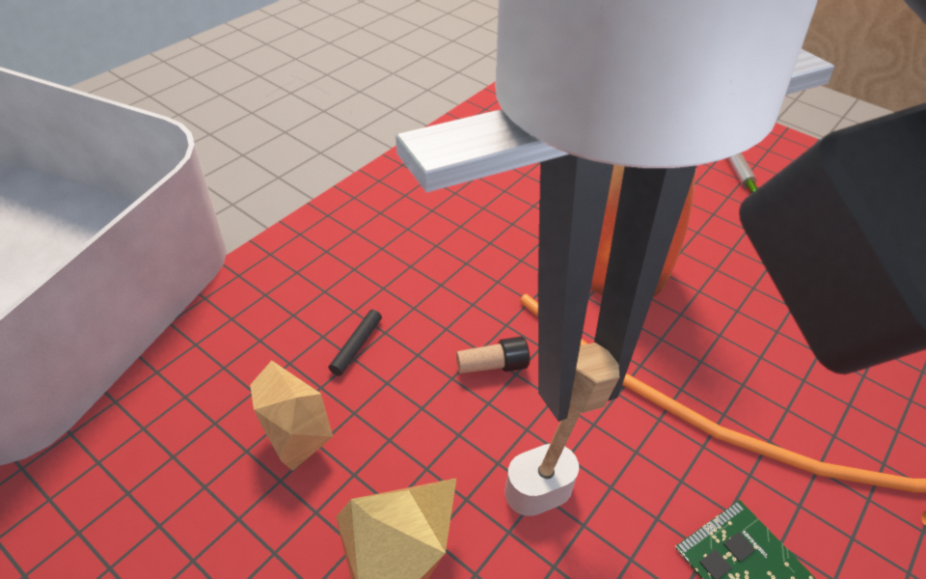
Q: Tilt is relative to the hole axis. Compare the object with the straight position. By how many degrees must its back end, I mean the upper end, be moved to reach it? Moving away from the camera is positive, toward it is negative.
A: -6°

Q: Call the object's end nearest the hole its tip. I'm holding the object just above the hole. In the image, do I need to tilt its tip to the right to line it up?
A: Yes

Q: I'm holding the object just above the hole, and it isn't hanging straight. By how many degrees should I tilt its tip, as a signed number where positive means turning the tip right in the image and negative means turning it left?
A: 7°
